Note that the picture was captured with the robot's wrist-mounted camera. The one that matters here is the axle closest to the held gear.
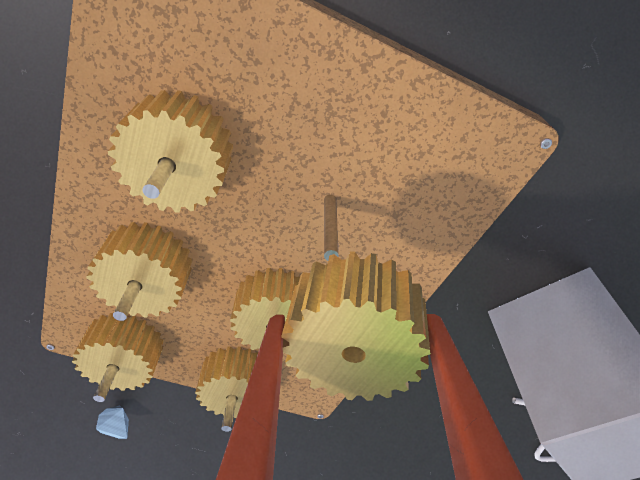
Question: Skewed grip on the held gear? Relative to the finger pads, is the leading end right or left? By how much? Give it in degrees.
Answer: right, 7 degrees
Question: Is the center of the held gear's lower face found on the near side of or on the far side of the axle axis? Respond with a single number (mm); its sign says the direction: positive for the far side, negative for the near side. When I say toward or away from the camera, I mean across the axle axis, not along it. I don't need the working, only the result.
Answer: -1.8
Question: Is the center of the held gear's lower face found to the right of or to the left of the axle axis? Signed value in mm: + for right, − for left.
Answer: 7.6
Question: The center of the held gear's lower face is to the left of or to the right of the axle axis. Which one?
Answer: right
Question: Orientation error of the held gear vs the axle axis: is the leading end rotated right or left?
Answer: right
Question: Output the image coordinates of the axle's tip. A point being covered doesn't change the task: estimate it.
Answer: [331, 255]
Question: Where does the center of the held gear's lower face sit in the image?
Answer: [358, 304]
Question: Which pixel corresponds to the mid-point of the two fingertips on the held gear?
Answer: [354, 319]
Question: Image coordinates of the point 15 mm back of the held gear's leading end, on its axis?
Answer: [354, 343]
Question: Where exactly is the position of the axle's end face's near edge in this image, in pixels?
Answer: [330, 250]
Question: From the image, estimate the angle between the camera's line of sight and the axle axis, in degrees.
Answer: 40 degrees
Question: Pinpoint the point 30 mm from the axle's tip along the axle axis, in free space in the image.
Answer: [332, 322]
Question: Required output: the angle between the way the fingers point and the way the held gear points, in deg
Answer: 8 degrees
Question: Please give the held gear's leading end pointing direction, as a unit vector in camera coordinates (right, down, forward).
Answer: [0.13, -0.57, 0.81]
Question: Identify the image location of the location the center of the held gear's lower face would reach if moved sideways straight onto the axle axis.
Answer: [332, 309]
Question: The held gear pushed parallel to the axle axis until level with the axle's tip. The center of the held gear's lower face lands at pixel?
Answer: [353, 250]
